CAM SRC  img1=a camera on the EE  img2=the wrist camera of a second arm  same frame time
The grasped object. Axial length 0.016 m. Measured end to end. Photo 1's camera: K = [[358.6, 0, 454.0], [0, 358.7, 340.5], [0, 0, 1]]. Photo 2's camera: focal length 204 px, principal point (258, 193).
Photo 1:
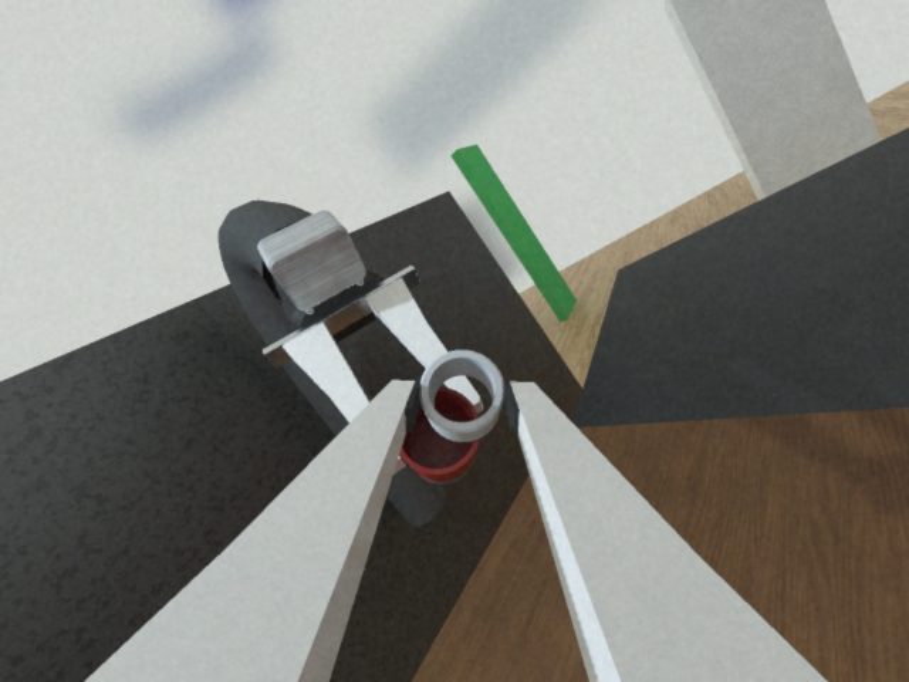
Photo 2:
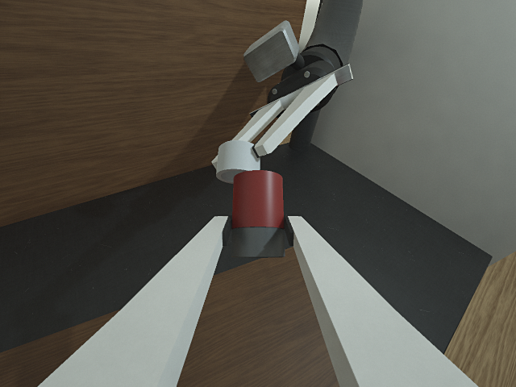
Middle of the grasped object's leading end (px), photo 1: (462, 403)
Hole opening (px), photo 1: (436, 428)
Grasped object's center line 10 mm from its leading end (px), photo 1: (462, 394)
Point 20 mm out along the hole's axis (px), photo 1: (432, 410)
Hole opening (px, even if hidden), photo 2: (258, 179)
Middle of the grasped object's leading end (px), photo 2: (237, 177)
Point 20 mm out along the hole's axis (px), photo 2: (258, 145)
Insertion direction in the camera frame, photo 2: [0.00, 0.96, -0.27]
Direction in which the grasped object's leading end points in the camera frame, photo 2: [-0.03, 0.96, -0.28]
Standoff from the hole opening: 0.5 mm
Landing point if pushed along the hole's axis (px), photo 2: (237, 178)
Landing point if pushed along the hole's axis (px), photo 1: (462, 404)

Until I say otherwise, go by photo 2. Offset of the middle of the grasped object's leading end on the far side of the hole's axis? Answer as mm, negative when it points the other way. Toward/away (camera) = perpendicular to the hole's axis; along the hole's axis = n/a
-0.8

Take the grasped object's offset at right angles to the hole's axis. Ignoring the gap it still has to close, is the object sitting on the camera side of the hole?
Yes

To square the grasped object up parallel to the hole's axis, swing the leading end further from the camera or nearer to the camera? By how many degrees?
Further, 0.3°

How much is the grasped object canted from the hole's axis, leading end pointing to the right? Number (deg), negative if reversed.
-1.9

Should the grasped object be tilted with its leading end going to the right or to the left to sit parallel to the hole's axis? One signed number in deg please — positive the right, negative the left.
1.9

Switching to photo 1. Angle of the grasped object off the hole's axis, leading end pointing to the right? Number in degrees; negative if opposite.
1.3

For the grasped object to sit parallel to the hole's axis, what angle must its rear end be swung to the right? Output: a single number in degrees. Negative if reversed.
1.3
